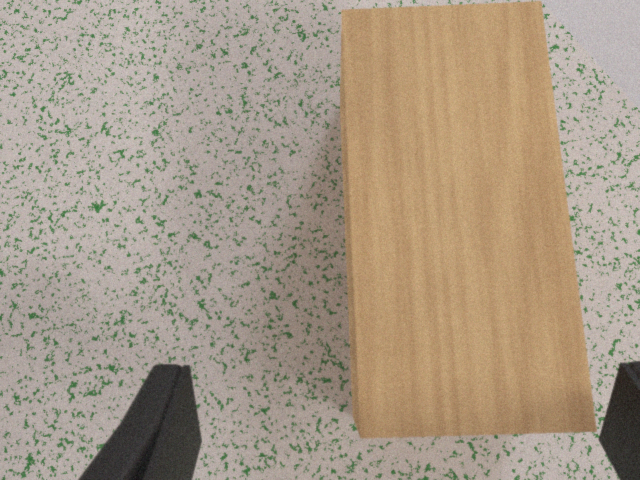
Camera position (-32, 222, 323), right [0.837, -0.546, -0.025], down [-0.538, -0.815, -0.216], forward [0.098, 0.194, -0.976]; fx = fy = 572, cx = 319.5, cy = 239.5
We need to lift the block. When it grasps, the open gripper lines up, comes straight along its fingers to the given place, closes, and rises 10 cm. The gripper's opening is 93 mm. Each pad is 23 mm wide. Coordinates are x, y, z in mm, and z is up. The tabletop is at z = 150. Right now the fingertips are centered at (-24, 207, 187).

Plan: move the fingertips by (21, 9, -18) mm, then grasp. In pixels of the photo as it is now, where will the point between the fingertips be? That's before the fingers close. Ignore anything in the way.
(438, 325)

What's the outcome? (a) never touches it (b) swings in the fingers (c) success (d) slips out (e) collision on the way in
c
